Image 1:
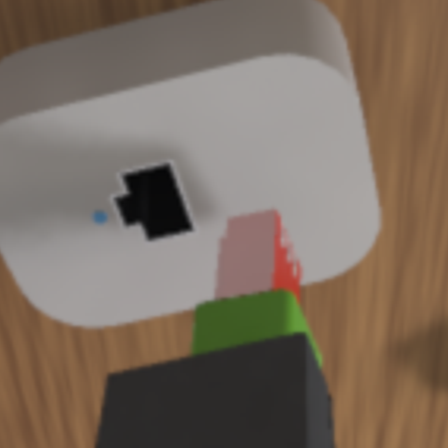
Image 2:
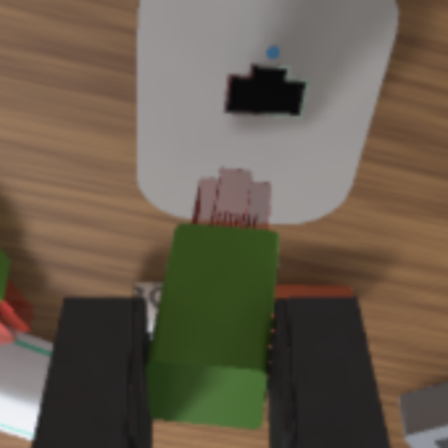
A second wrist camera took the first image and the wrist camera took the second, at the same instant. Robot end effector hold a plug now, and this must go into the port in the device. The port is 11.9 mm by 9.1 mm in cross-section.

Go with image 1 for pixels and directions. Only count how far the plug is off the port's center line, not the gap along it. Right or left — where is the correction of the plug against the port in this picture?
Left
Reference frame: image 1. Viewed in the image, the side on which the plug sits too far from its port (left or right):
Right
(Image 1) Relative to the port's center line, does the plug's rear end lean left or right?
Left
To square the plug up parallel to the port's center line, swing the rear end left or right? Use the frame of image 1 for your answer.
Right
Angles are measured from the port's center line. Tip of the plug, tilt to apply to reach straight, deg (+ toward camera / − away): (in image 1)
-8.3°
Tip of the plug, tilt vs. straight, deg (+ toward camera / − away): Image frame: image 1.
8.3°
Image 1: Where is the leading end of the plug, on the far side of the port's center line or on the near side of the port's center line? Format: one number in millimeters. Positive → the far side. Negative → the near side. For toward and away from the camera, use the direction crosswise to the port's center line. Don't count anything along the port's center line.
0.5
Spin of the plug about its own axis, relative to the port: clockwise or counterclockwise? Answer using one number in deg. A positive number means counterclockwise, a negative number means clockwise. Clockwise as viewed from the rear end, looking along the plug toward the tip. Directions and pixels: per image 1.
4.3
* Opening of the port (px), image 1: (158, 203)
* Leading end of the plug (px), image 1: (265, 241)
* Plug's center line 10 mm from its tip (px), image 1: (262, 300)
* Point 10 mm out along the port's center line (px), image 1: (158, 250)
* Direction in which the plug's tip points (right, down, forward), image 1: [0.04, -0.84, 0.54]
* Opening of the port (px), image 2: (265, 96)
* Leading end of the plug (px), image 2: (235, 195)
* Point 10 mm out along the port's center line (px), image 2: (268, 139)
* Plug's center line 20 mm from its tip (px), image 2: (223, 278)
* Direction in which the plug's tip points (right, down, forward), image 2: [0.11, -0.71, 0.70]
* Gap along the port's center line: 8.7 mm
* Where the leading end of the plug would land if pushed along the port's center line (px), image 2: (234, 158)
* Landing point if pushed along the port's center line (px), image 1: (260, 201)
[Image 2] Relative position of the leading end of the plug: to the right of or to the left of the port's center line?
Left
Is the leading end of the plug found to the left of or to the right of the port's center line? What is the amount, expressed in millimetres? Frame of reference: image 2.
5.4 mm left
